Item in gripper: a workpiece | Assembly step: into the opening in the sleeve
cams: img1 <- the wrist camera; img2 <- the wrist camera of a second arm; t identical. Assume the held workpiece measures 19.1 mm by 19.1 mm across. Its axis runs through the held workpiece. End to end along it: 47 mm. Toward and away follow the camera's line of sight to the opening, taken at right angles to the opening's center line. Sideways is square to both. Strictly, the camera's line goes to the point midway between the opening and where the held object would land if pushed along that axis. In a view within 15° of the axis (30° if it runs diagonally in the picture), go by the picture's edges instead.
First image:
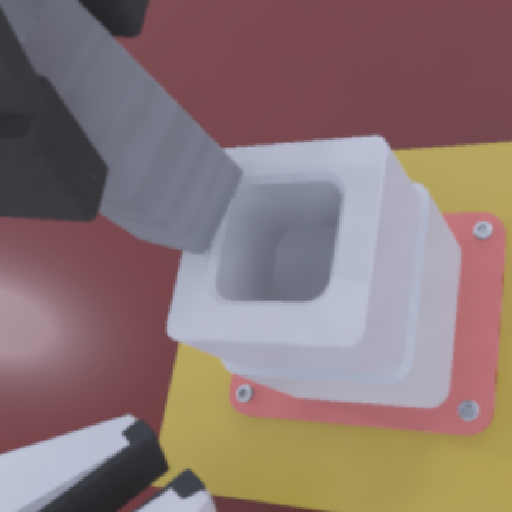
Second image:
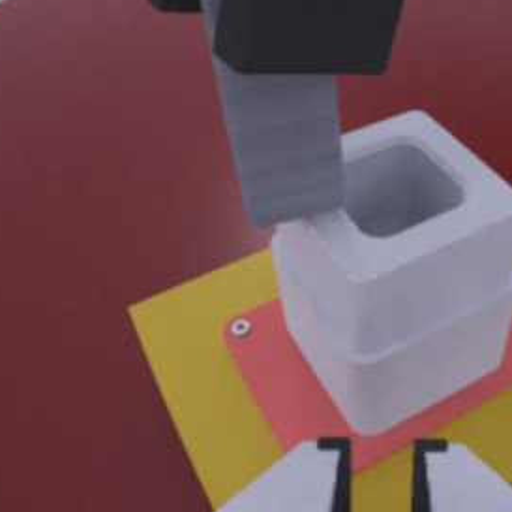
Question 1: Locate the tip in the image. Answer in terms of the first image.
[189, 203]
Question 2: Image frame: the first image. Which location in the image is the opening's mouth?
[274, 237]
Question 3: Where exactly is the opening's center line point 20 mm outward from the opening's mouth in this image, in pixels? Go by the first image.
[213, 188]
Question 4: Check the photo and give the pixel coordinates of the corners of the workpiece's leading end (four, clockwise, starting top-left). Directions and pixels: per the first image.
[173, 155], [247, 168], [206, 257], [133, 237]
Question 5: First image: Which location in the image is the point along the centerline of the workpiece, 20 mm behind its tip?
[119, 146]
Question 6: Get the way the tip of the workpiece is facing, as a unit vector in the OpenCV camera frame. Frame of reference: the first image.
[0.34, 0.35, 0.87]
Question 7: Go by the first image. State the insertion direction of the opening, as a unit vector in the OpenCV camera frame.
[0.34, 0.30, 0.89]
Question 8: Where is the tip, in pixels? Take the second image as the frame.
[290, 189]
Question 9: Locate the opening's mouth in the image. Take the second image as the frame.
[392, 182]
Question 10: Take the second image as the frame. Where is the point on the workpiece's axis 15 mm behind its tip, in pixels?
[279, 125]
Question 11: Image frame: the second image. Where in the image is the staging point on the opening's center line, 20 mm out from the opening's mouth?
[392, 97]
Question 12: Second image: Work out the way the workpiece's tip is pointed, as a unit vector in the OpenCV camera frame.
[0.05, 0.73, 0.68]
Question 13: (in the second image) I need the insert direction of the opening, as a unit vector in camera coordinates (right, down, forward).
[0.01, 0.71, 0.71]
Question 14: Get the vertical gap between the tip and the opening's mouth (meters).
0.002
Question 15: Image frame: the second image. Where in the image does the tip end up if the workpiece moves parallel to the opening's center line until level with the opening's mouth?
[291, 196]
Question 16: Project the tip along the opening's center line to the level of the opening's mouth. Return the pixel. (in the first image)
[194, 207]
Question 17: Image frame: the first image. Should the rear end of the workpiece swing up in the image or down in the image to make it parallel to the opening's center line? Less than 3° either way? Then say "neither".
neither
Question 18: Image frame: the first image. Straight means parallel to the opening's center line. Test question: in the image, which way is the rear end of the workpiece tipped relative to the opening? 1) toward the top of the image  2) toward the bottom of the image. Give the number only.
1
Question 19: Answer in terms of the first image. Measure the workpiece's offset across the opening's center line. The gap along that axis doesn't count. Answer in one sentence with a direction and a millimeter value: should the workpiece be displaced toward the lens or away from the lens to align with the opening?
It should be displaced 20 mm toward the lens.
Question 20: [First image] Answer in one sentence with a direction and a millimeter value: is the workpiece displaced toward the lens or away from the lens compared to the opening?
It is displaced 20 mm away from the lens.
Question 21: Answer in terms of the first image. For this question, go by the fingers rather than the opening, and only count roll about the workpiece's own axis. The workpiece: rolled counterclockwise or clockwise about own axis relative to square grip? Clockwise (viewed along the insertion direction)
clockwise
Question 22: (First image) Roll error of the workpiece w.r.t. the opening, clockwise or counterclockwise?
clockwise
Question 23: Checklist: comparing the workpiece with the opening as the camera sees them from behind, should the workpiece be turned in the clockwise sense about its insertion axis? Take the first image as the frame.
No
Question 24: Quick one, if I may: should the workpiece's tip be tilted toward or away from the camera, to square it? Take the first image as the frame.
Away
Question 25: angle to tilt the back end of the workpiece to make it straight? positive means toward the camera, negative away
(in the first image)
+2°
